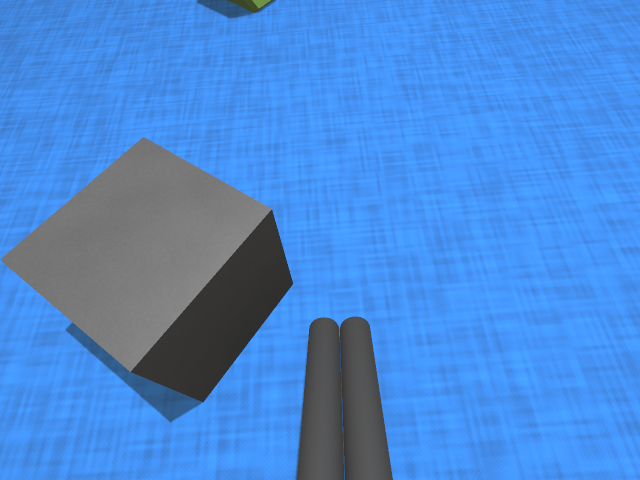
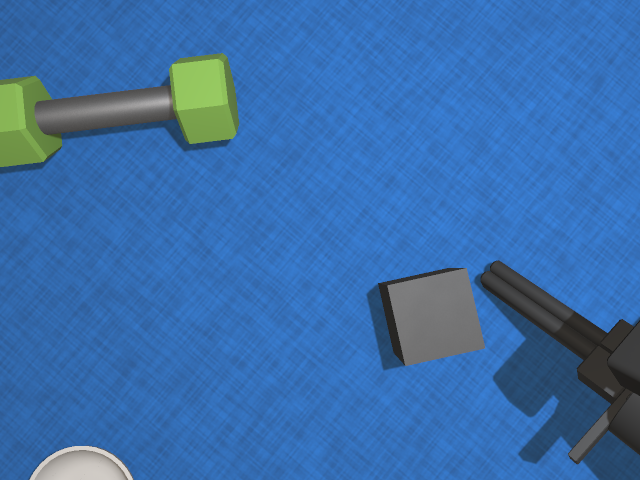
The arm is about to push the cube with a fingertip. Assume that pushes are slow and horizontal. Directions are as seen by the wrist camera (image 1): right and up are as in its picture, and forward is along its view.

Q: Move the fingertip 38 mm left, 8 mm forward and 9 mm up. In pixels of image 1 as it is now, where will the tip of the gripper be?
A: [238, 307]

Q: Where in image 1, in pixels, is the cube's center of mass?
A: [174, 274]

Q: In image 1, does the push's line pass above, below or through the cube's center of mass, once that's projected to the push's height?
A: Through it

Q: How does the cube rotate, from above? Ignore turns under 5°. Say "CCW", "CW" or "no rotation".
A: no rotation

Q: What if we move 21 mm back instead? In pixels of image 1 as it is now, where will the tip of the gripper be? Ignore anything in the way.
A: [343, 355]

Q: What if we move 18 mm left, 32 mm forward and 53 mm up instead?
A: [295, 199]
